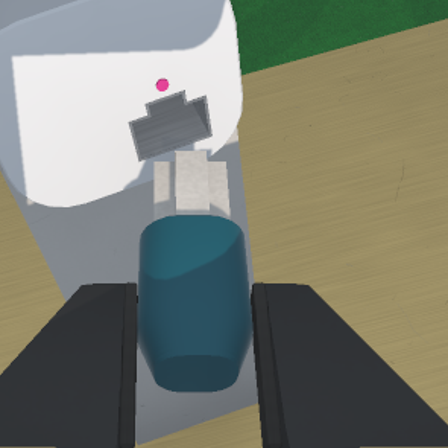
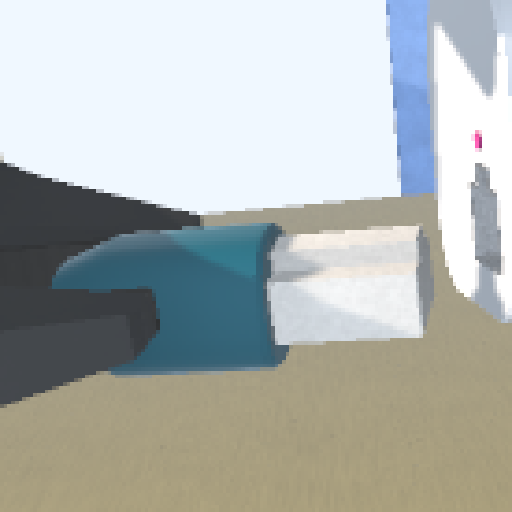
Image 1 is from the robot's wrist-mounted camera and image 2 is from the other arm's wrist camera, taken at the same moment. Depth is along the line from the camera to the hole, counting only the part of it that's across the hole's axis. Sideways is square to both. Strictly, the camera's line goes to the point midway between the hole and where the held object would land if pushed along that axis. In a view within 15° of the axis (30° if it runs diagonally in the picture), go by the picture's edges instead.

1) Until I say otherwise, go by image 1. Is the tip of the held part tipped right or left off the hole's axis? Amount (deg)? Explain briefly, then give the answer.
Tip at (189, 176)
30 mm back along its center line: (194, 324)
If it were straight, that would be at (253, 310)
The difference has a component of 59.7 px left
At about 7.14 px/mm, that's 59.7 / 7.14 = 8.4 mm
Its back end leans asin(8.4 / 30) = 16° that way, so its tip points right
=> right, 16 deg
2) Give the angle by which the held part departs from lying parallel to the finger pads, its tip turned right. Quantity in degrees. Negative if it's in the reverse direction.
0
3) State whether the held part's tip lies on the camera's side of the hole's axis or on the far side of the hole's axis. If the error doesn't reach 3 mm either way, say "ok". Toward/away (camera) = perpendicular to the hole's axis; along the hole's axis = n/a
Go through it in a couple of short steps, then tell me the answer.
Image 1: tip at (189, 176), hole at (171, 129)
Image 2: tip at (426, 284), hole at (486, 227)
Let g be the gap along the axis, d the offset away from image 1's camera, and s the offset to the right in image 1
s ≈ -0.7 mm
In image 1 it looks 7.9 mm out along the axis: 0.63 g + 0.78 d = 7.9
In image 2 it looks 6.3 mm out along the axis: 0.98 g - 0.01 d - 0.19 s = 6.3
Solving: g = 6.3 mm, d = 5.0 mm
=> far side
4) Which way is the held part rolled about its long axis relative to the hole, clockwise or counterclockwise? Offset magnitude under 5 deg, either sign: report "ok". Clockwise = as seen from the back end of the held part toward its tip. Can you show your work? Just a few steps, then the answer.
Across its tip, its midline runs from (154, 176) to (224, 176)
Matched to the hole, that would run from (155, 180) to (224, 171)
So it's rolled about 10° clockwise
=> clockwise
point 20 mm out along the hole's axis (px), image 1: (210, 208)
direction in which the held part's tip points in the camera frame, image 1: [0.00, -0.83, 0.55]
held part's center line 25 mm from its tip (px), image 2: (186, 300)
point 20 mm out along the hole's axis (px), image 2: (285, 248)
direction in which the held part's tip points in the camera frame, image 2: [0.95, -0.06, -0.31]
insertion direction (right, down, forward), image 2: [0.99, -0.10, -0.04]
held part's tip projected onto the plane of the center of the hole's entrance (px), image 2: (490, 278)
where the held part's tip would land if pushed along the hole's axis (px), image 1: (178, 152)
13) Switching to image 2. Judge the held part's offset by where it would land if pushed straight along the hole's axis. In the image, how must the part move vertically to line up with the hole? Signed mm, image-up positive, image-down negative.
+5.1 mm
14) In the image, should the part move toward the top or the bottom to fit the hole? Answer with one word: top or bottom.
top
